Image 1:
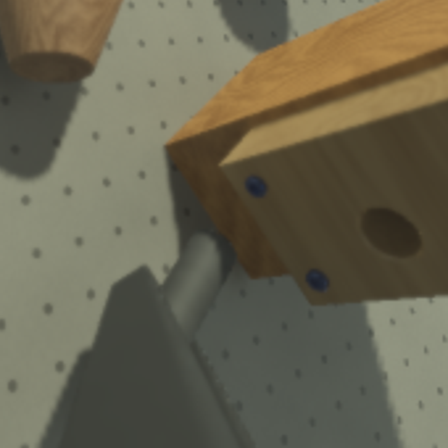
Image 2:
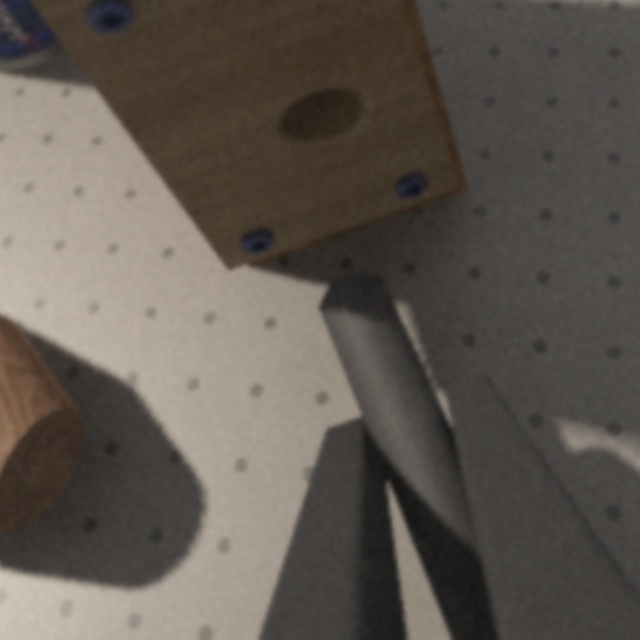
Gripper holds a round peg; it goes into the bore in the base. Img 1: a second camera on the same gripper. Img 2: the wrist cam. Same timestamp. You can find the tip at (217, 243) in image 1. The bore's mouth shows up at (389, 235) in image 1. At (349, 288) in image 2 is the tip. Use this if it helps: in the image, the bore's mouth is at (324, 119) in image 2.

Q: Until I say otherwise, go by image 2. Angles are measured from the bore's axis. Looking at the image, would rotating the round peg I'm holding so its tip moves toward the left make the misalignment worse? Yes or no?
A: Yes
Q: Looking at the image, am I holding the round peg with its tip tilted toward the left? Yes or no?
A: Yes
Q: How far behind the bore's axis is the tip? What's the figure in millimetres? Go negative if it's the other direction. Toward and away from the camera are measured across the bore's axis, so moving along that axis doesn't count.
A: +33.0
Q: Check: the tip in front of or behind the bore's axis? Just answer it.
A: behind
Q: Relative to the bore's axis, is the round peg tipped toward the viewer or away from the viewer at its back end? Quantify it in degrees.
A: 1° toward
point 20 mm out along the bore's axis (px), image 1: (340, 324)
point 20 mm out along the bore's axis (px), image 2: (375, 284)
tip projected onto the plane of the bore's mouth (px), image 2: (342, 264)
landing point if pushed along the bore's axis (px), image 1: (226, 231)
